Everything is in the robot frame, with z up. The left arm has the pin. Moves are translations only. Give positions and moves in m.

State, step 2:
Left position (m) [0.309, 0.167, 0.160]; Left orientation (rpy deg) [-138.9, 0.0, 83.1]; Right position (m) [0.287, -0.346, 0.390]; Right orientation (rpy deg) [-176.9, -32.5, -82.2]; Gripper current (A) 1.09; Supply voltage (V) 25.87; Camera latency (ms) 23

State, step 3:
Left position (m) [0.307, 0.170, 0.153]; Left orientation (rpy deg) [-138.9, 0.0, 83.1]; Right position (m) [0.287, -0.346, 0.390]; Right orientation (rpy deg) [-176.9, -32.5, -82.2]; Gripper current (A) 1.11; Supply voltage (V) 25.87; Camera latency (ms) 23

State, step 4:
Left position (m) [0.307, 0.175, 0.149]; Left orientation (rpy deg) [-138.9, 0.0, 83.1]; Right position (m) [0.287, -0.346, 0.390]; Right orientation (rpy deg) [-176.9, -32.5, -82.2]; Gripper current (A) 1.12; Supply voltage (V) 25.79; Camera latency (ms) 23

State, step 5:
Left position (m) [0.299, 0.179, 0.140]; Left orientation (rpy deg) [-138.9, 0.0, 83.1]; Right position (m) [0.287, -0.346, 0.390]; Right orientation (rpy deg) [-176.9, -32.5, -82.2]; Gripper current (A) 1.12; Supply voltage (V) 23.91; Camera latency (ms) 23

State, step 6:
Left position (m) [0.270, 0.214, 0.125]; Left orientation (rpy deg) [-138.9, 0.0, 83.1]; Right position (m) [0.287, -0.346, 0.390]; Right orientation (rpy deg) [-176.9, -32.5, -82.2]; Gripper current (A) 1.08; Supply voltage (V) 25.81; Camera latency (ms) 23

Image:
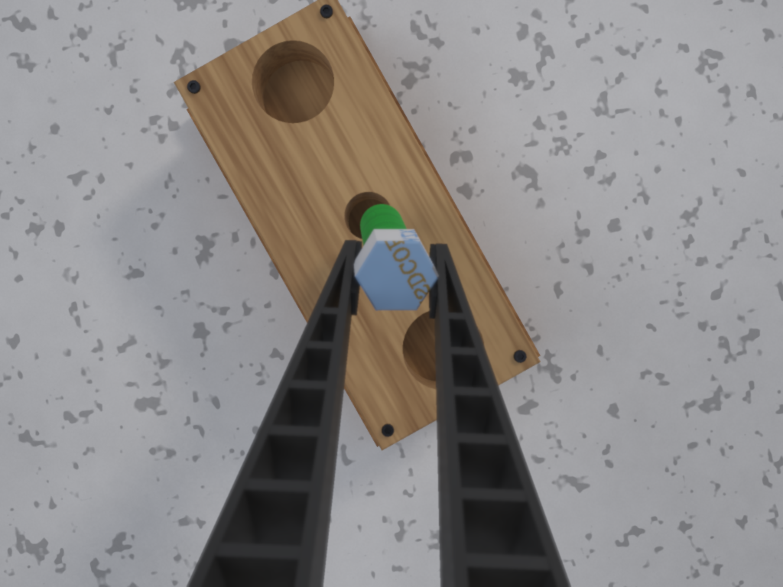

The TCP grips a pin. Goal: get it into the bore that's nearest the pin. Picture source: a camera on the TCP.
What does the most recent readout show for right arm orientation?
[-176.9, -32.5, -82.2]

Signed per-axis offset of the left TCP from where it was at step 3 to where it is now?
[-0.037, 0.044, -0.028]

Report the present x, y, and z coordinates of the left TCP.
[0.270, 0.214, 0.125]
